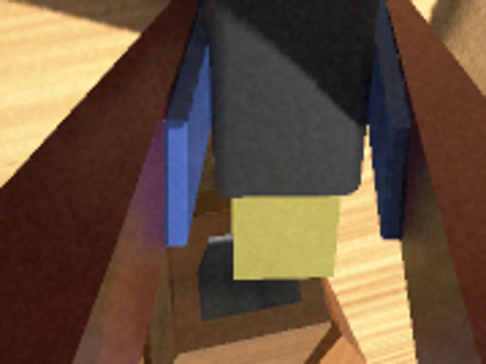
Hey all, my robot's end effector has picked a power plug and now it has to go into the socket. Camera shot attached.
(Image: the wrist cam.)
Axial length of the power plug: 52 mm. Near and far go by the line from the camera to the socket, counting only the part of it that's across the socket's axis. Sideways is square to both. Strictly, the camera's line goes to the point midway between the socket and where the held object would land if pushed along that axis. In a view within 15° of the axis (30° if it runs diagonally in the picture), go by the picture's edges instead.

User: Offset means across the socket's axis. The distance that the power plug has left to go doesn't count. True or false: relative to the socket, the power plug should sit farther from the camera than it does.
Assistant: False
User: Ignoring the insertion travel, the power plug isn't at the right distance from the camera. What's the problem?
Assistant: It's too far from the camera.
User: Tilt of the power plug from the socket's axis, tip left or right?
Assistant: right
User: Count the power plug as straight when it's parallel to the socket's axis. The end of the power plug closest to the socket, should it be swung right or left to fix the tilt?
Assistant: It should be swung left.
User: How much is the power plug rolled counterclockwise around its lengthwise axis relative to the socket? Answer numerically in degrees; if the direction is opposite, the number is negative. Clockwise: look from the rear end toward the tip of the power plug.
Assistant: -13.4
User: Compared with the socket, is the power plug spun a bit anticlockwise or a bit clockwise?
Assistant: clockwise
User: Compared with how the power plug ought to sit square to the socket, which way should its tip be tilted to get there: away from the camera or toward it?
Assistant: Away from the camera
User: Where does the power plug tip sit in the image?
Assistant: (285, 245)
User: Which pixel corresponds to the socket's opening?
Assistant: (248, 270)
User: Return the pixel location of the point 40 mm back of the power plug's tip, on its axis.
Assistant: (294, 15)
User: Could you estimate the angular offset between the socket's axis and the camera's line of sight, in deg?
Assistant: 21.2 degrees
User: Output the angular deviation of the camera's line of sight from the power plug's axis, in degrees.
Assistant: 34.4 degrees
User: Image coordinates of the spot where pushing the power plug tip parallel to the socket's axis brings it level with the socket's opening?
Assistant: (280, 253)
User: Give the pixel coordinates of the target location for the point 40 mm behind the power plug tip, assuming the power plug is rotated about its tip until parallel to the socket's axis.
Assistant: (367, 90)
